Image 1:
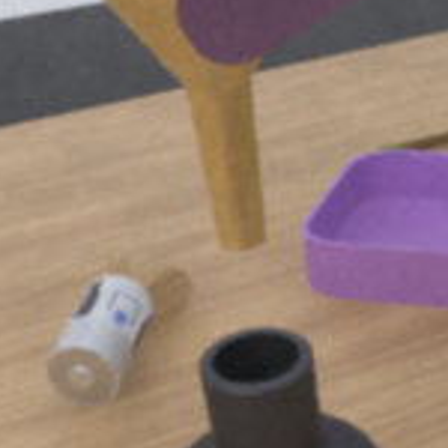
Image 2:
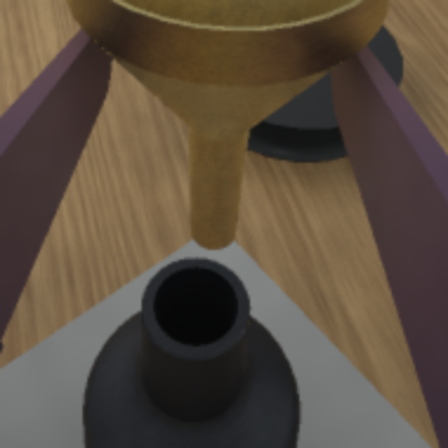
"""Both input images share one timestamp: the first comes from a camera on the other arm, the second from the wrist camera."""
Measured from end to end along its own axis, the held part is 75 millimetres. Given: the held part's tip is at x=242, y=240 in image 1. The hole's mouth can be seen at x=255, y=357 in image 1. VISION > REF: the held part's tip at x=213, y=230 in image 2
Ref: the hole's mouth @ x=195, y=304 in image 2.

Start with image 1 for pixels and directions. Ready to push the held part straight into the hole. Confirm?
No. Move the held part 3.0 mm to the near side. Then push it straight in.
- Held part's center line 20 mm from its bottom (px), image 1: x=227, y=142
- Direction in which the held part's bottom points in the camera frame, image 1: [0.07, 0.82, 0.57]
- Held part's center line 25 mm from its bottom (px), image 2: x=217, y=141
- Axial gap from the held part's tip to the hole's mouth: 26.0 mm
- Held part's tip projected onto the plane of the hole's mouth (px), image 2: x=209, y=310
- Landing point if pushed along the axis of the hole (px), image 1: x=259, y=349
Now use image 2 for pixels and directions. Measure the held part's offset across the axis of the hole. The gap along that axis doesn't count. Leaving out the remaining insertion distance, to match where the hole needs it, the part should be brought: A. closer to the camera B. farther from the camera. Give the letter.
B
